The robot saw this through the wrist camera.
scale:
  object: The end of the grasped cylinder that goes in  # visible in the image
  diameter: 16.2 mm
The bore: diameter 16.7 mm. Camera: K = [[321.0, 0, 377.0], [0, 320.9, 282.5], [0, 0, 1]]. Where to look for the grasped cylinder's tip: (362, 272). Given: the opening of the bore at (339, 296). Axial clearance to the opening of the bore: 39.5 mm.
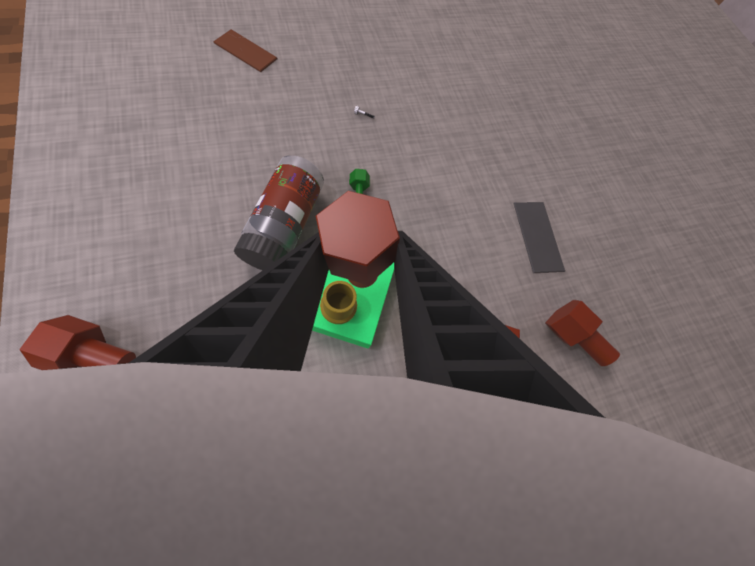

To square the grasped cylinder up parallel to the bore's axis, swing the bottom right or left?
left

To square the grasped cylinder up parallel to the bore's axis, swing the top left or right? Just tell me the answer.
right

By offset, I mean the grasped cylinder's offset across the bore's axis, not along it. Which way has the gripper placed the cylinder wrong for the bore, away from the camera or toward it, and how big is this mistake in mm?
Away from the camera, 2 mm.

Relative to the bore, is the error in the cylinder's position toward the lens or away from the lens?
Away from the lens

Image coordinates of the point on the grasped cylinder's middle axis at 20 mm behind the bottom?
(360, 256)

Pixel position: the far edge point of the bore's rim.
(342, 283)

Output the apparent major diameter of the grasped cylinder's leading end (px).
32

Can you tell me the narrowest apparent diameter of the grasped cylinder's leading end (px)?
30

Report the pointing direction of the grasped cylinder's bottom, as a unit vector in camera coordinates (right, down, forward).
[0.00, 0.34, 0.94]

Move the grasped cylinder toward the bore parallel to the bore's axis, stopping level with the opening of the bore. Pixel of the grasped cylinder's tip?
(356, 296)

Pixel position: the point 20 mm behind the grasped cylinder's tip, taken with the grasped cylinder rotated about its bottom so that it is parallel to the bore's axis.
(367, 256)

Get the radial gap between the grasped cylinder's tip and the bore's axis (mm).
10
